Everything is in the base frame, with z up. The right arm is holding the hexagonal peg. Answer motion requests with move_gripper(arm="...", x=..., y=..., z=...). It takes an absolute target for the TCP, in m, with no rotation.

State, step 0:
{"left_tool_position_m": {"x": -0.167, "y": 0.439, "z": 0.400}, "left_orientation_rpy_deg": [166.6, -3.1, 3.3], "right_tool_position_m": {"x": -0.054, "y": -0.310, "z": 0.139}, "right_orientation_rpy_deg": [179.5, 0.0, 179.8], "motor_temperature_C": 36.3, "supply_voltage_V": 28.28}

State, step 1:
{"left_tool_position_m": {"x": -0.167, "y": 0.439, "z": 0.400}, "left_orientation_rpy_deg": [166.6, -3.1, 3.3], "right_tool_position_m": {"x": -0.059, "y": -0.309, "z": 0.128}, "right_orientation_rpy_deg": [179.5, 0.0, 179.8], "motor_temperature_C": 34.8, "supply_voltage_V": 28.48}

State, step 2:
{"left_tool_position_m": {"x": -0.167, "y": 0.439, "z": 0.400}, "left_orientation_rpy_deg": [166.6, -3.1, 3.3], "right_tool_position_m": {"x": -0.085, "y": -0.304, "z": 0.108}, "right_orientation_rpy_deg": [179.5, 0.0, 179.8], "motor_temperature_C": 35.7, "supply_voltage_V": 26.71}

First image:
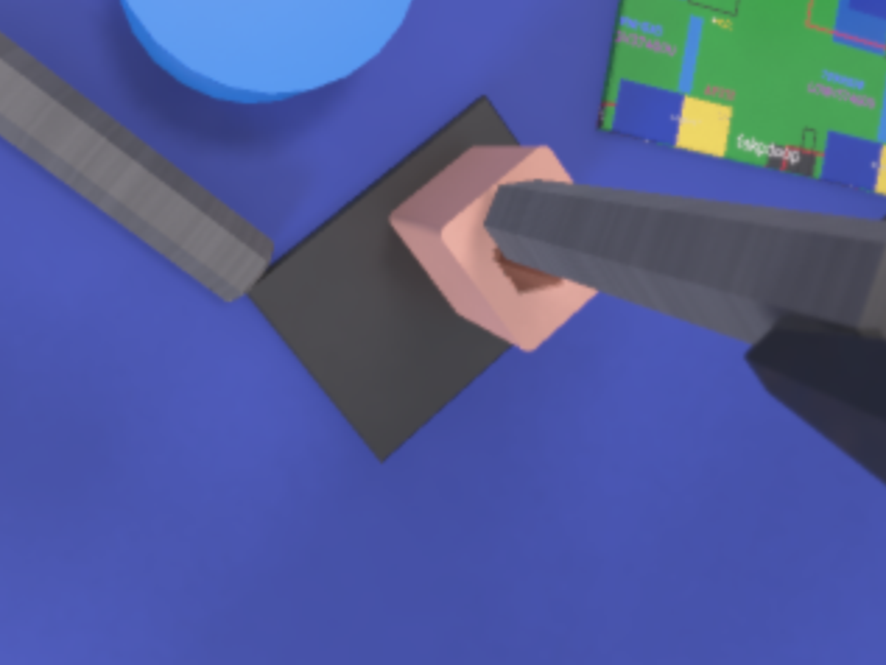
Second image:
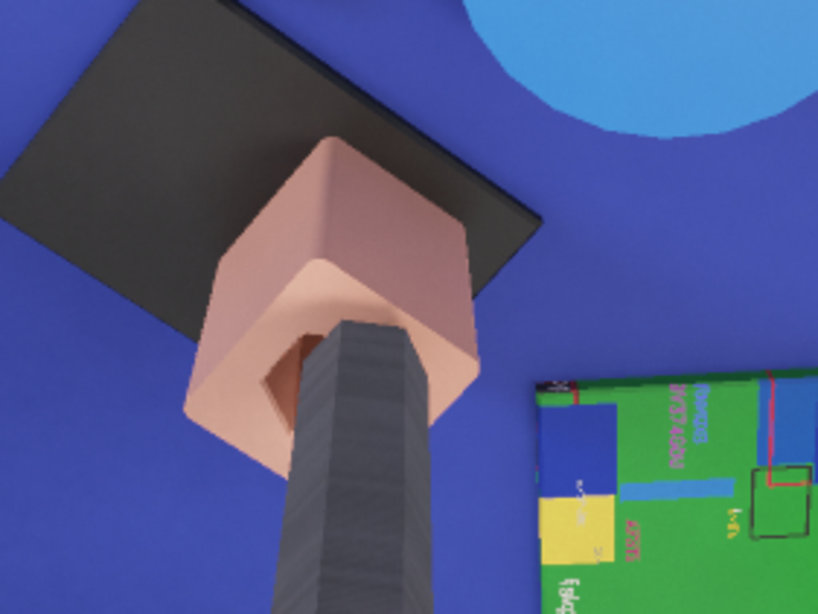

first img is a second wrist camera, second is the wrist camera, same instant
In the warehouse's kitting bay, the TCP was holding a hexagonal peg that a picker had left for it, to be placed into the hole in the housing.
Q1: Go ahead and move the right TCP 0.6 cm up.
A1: move_gripper(arm="right", x=-0.085, y=-0.304, z=0.114)

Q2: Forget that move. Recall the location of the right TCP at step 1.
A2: {"x": -0.059, "y": -0.309, "z": 0.128}

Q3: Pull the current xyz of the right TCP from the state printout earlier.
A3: {"x": -0.085, "y": -0.304, "z": 0.108}
